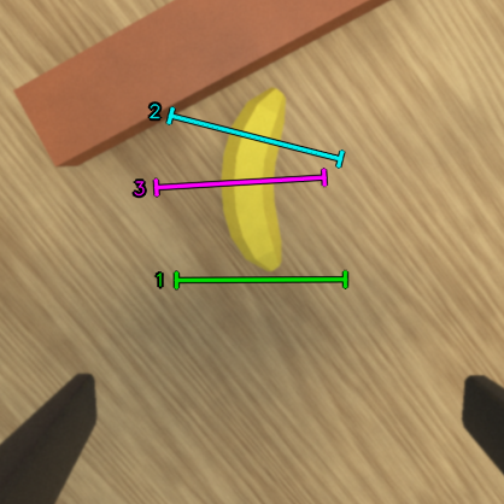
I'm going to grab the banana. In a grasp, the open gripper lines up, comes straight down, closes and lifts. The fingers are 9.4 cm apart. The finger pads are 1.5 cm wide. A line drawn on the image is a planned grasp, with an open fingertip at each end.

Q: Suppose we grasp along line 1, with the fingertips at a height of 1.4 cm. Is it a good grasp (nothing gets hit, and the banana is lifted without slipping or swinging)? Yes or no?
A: No
